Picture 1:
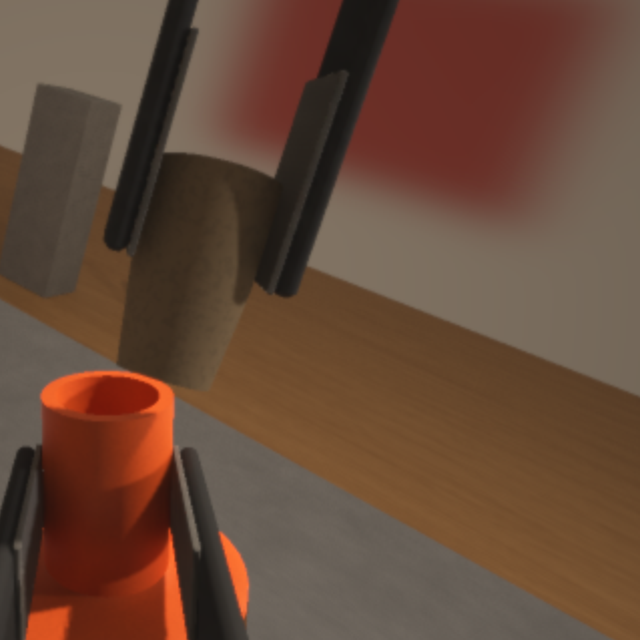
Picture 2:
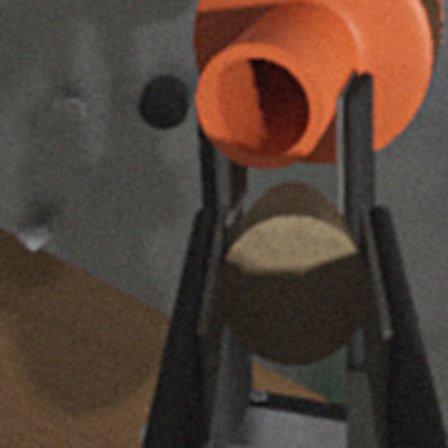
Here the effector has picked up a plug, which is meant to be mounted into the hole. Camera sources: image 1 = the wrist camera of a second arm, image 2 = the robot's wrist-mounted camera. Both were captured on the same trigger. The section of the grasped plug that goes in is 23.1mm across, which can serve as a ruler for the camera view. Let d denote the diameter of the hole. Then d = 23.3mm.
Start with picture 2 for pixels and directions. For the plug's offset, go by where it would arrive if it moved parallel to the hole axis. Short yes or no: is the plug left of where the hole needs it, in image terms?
No
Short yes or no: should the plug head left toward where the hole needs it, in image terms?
Yes
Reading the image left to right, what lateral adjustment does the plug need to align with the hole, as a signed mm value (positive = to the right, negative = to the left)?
-10.9 mm
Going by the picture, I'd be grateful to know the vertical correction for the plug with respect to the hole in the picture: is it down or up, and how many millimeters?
Up, 20.4 mm
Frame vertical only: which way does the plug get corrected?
Toward the top
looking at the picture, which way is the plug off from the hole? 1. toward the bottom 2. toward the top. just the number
1
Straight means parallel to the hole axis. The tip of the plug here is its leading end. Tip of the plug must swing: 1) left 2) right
2
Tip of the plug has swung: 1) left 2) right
1
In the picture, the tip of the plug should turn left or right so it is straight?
right
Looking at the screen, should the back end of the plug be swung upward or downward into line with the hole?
downward
